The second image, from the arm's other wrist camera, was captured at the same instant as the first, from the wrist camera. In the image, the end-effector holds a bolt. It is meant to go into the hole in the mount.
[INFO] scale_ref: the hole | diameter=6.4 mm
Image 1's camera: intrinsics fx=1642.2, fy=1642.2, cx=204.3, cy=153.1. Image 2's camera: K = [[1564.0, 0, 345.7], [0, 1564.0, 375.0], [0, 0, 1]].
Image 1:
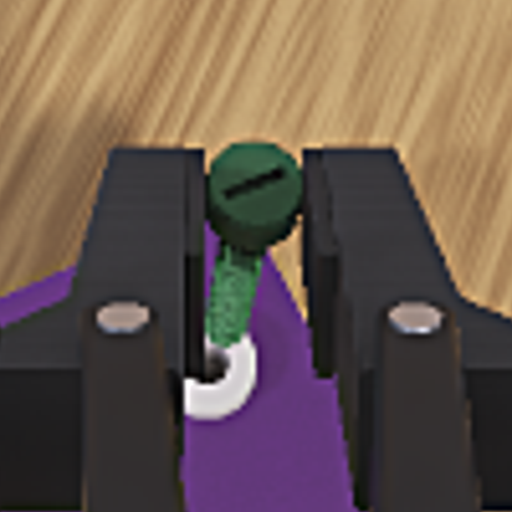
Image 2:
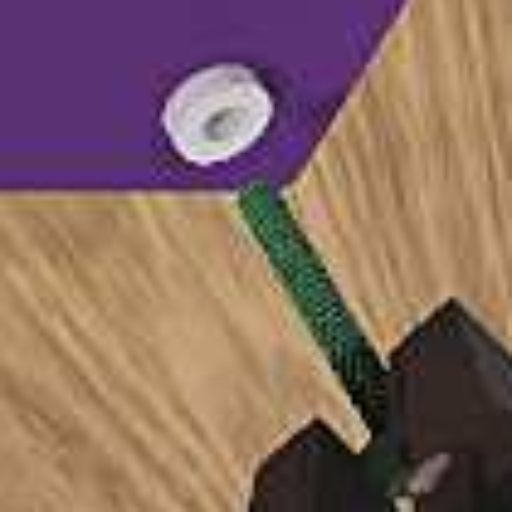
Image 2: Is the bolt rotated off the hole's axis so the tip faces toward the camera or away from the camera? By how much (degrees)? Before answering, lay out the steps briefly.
If it were straight, the bolt would be seen about 56° from end-on
It's seen about 59° from end-on
Its rear end leans 59 - 56 = 3° away from the camera, so its tip points toward the camera
Final answer: Toward, 3°

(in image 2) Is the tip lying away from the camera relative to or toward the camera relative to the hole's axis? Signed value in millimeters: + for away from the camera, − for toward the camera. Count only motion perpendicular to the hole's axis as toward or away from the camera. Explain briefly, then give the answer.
Image 2: tip at (255, 193), hole at (224, 124)
Image 1: tip at (224, 327), hole at (207, 362)
Let g be the gap along the axis, d the offset away from image 2's camera, and s the offset to the right in image 2
s ≈ -1.4 mm
In image 2 it looks 9.6 mm out along the axis: 0.8 g + 0.6 d = 9.6
In image 1 it looks 4.9 mm out along the axis: 0.29 g + 0.94 d + 0.17 s = 4.9
Solving: g = 10.3 mm, d = 2.3 mm
Final answer: +2.3
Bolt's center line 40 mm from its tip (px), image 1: (252, 202)
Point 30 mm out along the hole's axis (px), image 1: (215, 293)
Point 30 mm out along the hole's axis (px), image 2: (329, 291)
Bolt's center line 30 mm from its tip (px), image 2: (363, 375)
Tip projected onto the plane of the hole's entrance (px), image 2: (221, 139)
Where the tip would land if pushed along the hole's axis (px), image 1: (221, 350)

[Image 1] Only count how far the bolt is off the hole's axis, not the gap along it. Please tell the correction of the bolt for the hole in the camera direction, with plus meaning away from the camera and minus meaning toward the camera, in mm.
-2.1 mm

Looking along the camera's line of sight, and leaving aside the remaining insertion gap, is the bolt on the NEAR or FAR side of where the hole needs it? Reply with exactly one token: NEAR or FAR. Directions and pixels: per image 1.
FAR
